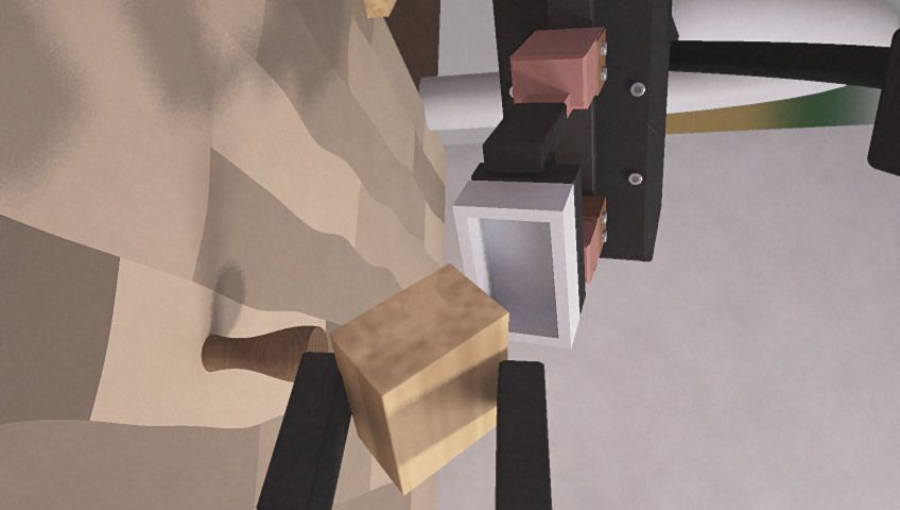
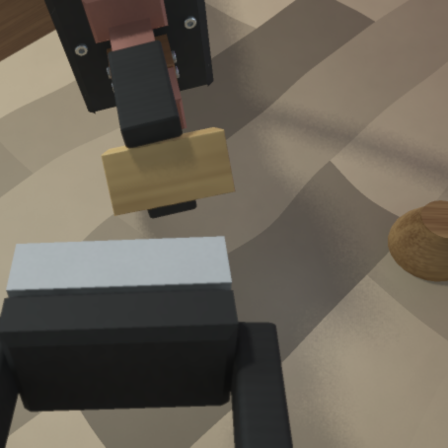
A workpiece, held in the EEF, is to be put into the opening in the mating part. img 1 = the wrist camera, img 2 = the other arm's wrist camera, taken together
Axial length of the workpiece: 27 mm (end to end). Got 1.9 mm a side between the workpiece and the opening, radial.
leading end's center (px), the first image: (480, 343)
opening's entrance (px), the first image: (514, 280)
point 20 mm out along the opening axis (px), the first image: (492, 334)
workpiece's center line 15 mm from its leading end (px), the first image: (419, 384)
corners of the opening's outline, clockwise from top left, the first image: (466, 217), (549, 222), (558, 338), (485, 329)
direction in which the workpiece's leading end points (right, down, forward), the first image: [0.78, -0.45, 0.43]
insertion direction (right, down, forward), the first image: [0.34, -0.59, 0.74]
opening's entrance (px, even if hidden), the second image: (124, 282)
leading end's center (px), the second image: (168, 173)
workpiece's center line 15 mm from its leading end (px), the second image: (167, 168)
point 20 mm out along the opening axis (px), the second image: (125, 221)
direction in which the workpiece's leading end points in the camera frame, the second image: [-0.01, 0.17, -0.99]
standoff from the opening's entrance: 34.3 mm
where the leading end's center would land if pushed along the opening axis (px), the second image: (174, 271)
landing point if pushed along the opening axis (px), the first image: (523, 245)
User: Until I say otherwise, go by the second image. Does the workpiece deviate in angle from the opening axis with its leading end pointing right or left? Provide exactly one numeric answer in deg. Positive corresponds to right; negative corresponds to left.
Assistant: -1.0
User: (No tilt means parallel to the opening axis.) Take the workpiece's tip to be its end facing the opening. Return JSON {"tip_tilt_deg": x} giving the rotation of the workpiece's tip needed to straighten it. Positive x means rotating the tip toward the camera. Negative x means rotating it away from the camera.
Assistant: {"tip_tilt_deg": -32.3}
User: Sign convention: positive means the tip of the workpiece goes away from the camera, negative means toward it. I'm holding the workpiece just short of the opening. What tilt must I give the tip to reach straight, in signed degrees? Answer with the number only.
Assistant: 32.3
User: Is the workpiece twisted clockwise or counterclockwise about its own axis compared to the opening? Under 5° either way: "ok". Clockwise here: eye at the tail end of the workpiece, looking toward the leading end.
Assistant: clockwise
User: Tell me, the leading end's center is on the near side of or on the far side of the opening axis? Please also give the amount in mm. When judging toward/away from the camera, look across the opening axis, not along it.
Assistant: 3.5 mm to the near side
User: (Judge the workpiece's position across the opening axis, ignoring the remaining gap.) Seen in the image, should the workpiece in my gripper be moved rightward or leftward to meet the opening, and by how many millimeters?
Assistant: Leftward, 11.3 mm
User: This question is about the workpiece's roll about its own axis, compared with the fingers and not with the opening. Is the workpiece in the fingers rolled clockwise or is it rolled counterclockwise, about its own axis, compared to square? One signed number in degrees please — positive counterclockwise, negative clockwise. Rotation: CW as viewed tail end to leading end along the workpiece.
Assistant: 2.5
